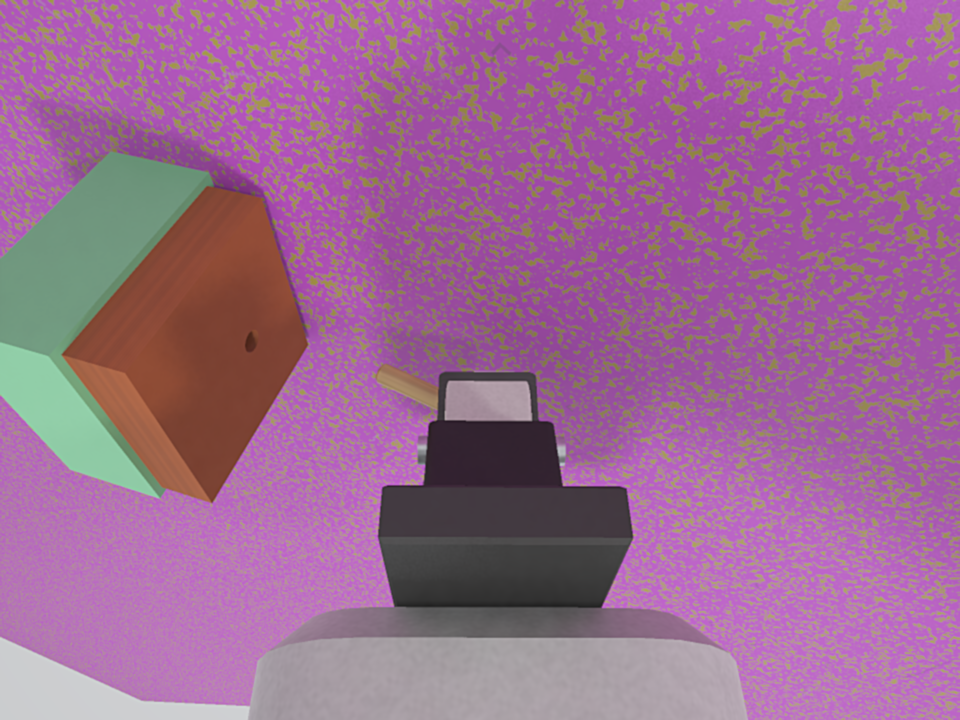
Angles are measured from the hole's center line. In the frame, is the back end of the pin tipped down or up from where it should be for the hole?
down

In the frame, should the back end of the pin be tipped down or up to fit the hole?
up

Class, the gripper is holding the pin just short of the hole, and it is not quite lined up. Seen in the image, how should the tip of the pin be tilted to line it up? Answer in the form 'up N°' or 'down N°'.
down 9°

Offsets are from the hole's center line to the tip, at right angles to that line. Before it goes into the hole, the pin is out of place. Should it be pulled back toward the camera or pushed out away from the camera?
Pulled back

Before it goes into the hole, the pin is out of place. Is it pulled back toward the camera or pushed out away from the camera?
Pushed out

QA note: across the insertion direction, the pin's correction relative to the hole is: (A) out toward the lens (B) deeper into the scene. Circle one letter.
A
